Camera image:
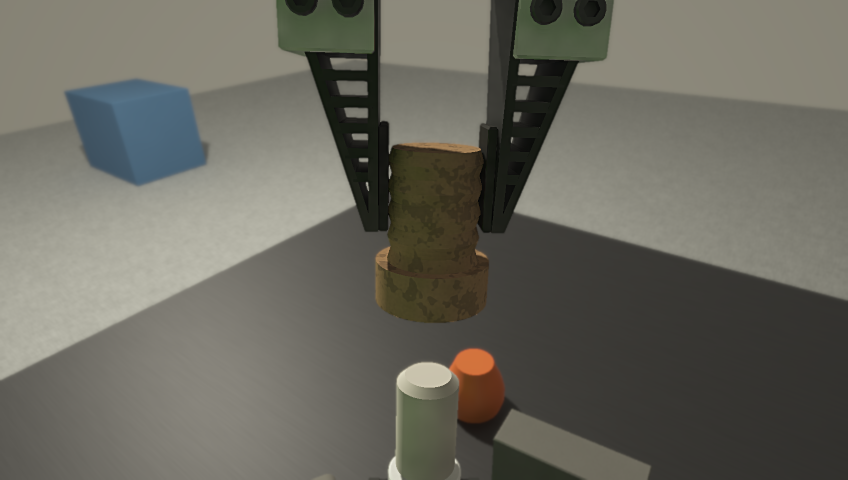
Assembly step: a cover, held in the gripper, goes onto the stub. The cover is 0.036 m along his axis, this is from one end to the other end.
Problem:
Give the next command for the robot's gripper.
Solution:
It's lined up and straight, so slide it straight on.
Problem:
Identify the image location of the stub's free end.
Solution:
(428,374)
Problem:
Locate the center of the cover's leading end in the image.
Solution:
(430,299)
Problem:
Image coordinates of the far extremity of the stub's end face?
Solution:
(428,362)
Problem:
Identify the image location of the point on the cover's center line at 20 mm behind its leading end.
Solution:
(433,217)
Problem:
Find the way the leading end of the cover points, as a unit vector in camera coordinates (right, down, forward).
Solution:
[-0.03, 0.96, 0.29]
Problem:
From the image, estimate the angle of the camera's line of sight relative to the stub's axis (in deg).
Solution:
58
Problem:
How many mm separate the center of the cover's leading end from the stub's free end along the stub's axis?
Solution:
20 mm
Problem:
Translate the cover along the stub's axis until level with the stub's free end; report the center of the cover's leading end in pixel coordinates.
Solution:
(428,374)
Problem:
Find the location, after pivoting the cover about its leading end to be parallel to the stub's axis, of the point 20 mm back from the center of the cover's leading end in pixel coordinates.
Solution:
(433,217)
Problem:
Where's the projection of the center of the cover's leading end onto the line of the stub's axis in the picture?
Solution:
(430,299)
